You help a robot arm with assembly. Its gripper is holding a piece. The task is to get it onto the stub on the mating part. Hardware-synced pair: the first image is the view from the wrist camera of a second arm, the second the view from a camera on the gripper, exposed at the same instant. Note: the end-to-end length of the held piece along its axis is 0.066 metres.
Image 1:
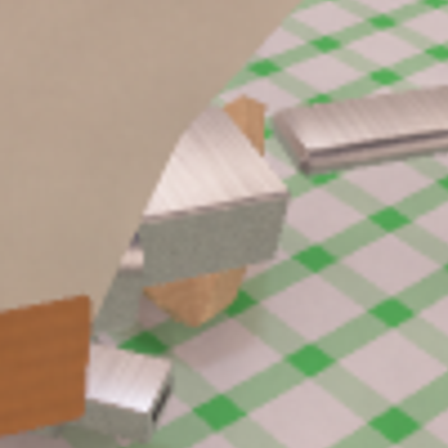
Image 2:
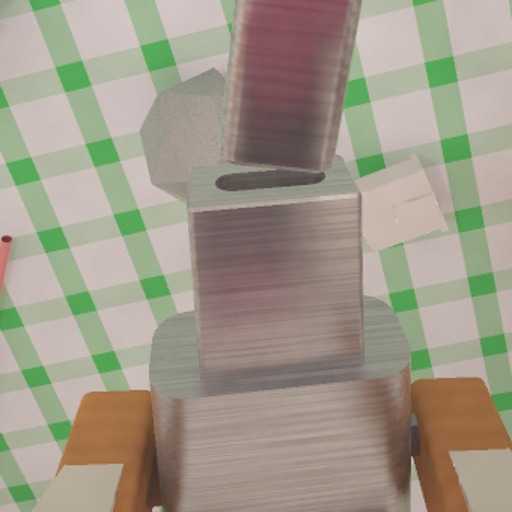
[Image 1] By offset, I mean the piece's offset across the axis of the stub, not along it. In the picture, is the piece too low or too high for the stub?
It's too low in the picture.

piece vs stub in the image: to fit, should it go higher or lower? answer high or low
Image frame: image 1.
high

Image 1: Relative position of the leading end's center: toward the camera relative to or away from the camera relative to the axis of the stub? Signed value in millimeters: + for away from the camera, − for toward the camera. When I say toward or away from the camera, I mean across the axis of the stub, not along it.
2

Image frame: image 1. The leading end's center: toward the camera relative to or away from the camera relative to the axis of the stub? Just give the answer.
Away

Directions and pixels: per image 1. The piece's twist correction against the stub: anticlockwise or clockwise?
The twist correction is anticlockwise.

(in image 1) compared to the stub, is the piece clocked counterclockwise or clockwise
clockwise

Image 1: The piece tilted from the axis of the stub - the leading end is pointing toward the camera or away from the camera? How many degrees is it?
11° away

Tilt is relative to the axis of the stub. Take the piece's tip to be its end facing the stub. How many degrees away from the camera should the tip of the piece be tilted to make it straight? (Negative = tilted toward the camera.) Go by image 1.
-11°

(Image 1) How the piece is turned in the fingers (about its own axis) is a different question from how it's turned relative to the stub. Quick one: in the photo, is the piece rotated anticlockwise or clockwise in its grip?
It's rotated clockwise in its grip.

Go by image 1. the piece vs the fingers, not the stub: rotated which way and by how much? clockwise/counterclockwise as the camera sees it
clockwise, 5°
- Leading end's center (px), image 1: (247, 180)
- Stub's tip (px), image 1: (284, 143)
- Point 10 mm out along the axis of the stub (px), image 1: (188, 158)
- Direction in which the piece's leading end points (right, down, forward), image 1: [0.86, -0.14, 0.50]
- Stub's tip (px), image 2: (274, 163)
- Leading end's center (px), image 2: (270, 178)
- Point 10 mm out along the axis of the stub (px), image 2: (261, 258)
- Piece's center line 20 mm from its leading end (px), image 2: (279, 362)
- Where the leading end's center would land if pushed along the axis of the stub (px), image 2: (275, 142)
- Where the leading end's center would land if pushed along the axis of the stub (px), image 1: (283, 174)
